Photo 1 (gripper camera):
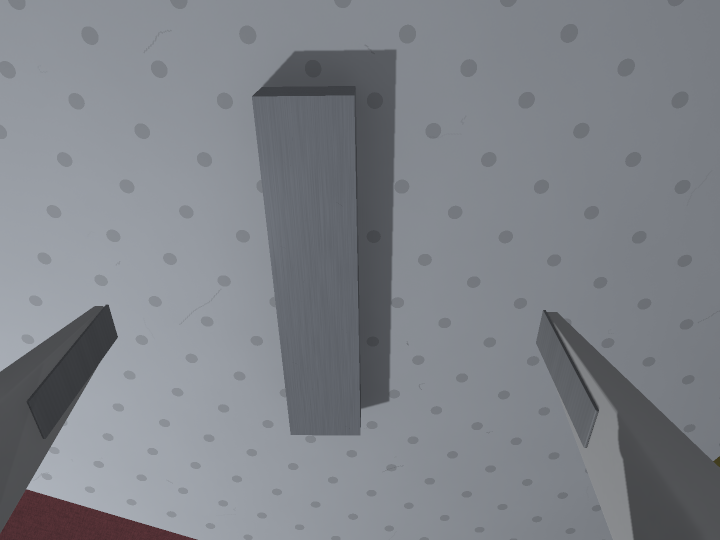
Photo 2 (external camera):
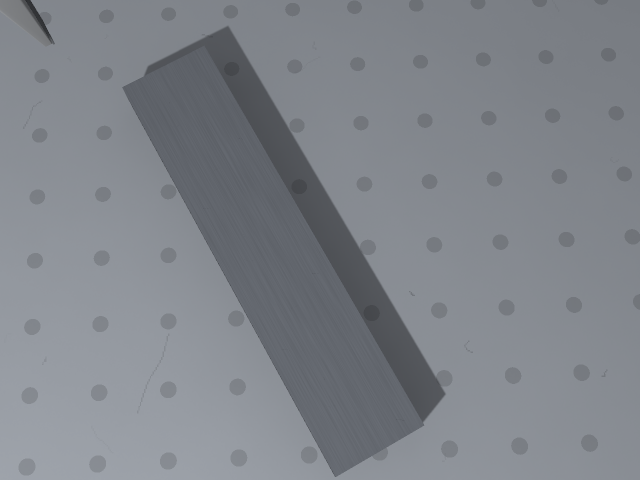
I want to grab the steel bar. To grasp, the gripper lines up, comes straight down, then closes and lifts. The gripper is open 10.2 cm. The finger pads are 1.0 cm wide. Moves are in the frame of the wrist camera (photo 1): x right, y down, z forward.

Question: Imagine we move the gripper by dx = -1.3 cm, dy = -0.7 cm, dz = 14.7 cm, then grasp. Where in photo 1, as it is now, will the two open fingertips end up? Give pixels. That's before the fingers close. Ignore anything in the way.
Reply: [223, 279] and [415, 281]

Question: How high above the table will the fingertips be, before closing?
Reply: 0.6 cm

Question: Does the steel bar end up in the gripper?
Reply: Yes

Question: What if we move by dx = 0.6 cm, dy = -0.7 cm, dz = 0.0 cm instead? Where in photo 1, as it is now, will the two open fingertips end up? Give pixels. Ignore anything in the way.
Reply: [136, 290] and [562, 295]

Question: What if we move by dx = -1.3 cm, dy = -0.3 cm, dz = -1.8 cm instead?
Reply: [7, 313] and [507, 319]

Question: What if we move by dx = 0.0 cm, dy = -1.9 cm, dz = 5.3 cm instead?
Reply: [188, 249] and [484, 252]
